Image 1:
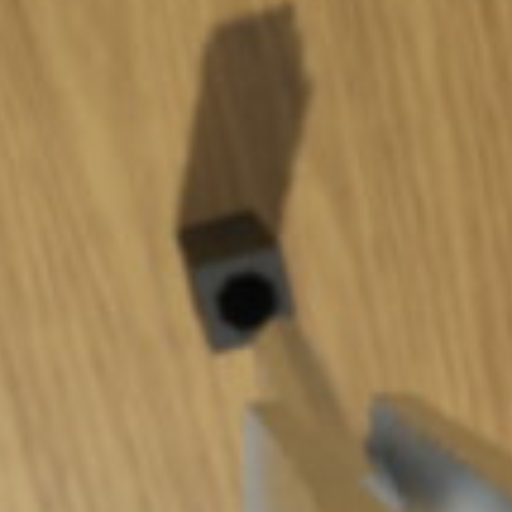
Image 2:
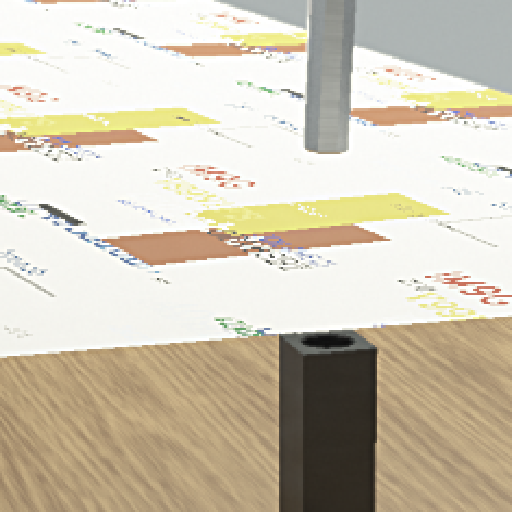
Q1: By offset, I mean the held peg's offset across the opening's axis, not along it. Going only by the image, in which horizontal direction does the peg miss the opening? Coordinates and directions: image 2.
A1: Leftward

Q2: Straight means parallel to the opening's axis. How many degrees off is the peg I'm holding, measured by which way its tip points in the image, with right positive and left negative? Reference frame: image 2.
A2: -3°

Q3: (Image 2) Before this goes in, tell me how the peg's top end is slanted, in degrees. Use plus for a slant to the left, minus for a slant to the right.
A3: -3°
